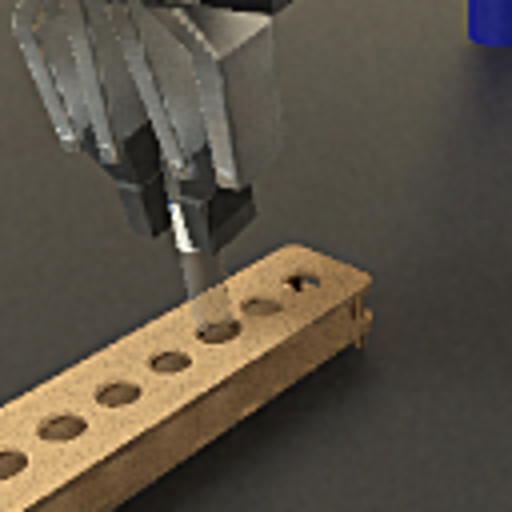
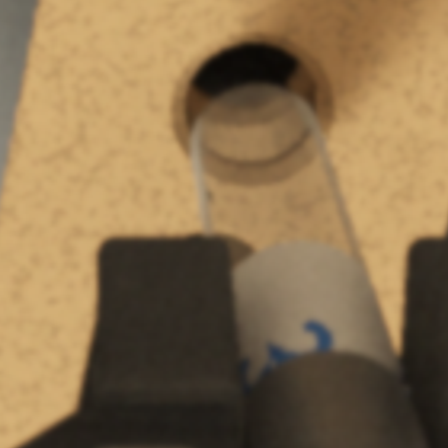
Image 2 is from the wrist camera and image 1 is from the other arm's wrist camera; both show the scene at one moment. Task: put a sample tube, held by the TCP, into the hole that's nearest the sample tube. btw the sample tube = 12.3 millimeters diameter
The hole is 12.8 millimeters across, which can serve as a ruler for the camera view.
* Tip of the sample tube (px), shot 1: x=213, y=323
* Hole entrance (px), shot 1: x=218, y=330
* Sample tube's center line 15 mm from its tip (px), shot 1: x=206, y=285
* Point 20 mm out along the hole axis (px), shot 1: x=209, y=278
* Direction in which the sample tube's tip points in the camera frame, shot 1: [0.03, 0.77, 0.64]
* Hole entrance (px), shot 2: x=252, y=110
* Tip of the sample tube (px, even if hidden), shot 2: x=255, y=142
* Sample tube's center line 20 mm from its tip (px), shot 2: x=280, y=244
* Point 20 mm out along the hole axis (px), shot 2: x=268, y=196
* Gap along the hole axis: 4 mm
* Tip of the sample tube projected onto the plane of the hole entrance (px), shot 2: x=252, y=126
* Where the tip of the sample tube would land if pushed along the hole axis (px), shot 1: x=215, y=333

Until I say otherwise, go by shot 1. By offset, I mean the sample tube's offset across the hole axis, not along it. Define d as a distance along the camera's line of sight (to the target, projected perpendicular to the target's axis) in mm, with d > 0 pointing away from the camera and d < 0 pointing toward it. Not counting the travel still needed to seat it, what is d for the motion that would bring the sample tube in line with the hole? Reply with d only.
1

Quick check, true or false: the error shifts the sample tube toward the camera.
True

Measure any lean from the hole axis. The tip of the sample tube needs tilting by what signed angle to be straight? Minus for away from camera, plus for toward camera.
+3°
